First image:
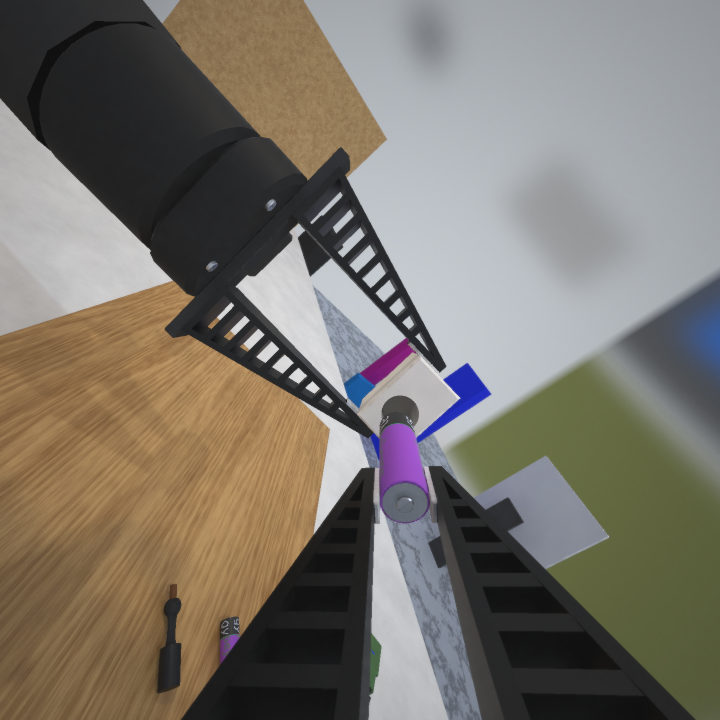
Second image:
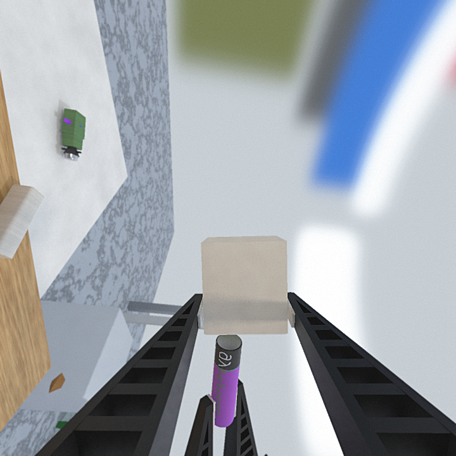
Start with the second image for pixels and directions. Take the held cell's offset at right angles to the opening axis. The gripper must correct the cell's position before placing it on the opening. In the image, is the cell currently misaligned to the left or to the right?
To the left

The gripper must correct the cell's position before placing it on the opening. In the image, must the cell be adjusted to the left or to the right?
To the right

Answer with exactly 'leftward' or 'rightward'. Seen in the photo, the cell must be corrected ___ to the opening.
rightward

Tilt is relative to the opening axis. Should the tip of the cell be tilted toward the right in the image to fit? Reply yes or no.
no

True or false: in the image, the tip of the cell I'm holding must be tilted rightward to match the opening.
False

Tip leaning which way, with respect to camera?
Toward the camera.

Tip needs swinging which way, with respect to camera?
Away from the camera.

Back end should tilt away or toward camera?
toward

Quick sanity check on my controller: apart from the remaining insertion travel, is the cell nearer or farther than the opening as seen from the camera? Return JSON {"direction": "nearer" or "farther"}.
{"direction": "farther"}

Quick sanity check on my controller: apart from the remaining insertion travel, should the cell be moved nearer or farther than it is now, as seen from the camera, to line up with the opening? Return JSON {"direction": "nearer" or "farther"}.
{"direction": "nearer"}
